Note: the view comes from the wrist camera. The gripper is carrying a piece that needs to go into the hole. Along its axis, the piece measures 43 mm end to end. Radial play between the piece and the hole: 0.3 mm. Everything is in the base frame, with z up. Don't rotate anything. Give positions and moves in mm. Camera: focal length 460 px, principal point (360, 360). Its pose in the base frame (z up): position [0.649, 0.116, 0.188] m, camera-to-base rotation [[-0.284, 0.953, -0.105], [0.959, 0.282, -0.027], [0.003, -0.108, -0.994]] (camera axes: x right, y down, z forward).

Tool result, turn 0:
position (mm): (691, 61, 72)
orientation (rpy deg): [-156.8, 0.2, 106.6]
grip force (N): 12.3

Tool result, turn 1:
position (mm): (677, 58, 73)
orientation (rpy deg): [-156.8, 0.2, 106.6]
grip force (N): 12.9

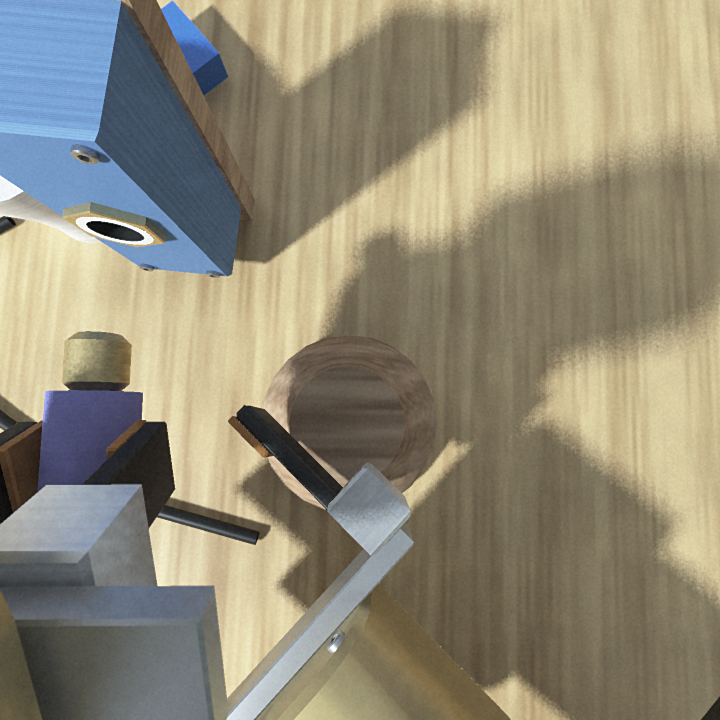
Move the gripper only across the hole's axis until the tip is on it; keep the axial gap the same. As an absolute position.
(679, 49, 57)

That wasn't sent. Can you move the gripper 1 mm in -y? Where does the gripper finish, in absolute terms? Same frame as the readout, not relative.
(677, 57, 73)

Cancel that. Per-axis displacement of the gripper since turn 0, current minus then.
(-14, -3, 1)
